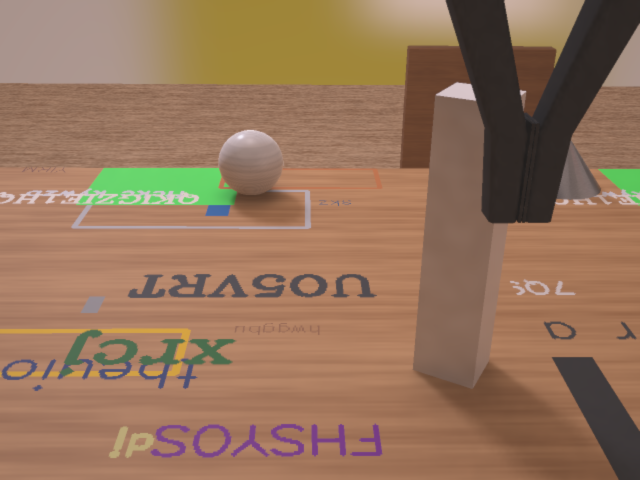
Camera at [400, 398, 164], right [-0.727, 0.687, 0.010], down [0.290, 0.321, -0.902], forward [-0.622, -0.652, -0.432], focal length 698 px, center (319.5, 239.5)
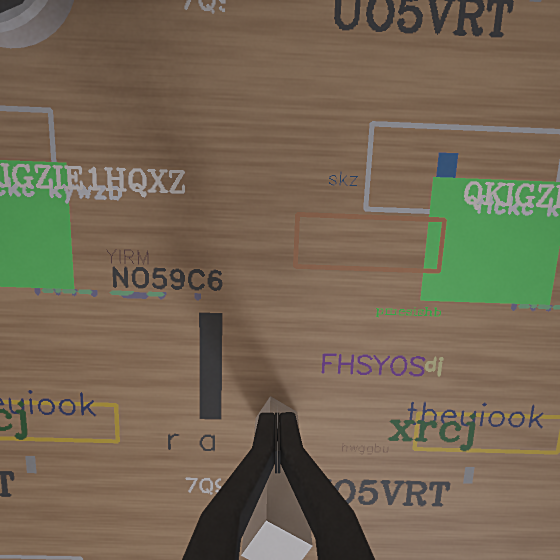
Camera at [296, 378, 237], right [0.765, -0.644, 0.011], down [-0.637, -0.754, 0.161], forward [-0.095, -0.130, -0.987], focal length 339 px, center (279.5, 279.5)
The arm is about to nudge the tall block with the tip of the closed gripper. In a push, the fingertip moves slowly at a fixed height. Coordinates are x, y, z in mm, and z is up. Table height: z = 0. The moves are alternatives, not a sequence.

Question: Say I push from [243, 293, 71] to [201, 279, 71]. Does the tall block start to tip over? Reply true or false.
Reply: true

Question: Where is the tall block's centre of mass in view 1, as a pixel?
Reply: [464, 241]

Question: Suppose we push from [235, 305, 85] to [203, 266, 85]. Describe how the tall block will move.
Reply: It starts to tip over.
